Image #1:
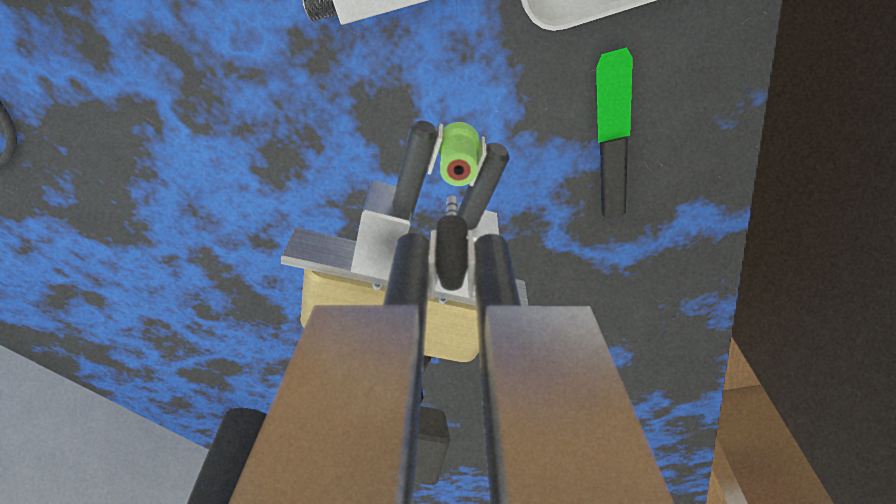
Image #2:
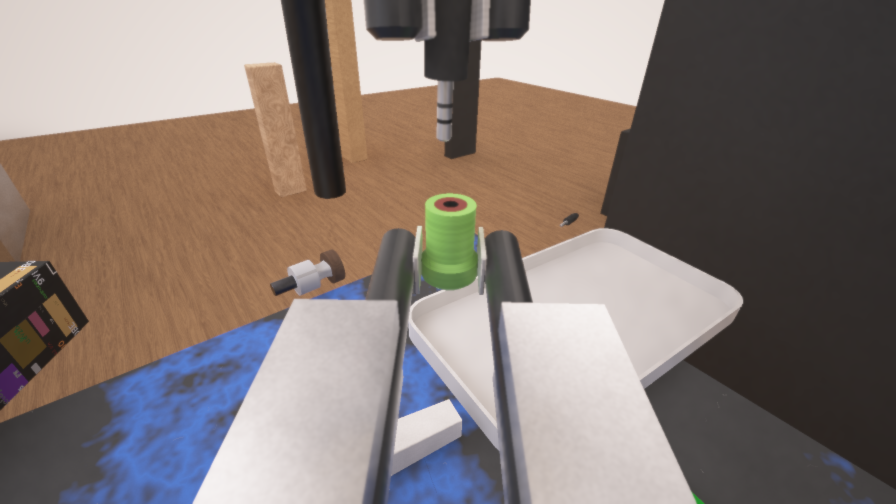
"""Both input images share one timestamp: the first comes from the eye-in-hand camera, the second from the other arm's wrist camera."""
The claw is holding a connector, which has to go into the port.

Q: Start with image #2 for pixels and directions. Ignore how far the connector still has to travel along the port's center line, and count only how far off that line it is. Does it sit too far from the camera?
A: No.
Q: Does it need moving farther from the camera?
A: Yes.
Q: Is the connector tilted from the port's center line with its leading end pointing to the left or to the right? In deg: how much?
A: 1° left
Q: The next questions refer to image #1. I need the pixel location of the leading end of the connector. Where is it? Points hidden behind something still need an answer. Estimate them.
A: (452,198)
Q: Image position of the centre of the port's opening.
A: (458,170)
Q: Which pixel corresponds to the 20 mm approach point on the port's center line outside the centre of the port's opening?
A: (458,201)
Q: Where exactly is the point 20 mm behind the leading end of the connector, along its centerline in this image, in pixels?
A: (451,239)
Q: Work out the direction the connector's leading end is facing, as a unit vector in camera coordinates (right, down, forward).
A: [0.00, -0.71, 0.71]
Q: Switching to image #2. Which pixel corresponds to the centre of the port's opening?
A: (450,204)
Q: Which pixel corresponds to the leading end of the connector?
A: (443,139)
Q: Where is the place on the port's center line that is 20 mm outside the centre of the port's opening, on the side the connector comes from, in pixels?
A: (452,128)
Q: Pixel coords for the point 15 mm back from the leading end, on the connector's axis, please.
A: (445,71)
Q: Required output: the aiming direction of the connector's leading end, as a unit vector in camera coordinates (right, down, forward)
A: [-0.04, 0.81, 0.58]
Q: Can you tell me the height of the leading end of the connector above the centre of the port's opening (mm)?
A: 17.6
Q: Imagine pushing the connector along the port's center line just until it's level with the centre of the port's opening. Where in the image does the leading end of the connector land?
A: (443,206)
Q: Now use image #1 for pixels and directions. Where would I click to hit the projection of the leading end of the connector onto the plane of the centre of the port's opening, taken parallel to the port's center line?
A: (452,171)
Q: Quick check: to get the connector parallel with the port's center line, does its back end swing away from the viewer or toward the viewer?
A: Toward
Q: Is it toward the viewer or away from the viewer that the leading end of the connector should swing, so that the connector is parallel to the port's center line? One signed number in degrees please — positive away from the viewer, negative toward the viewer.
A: 2
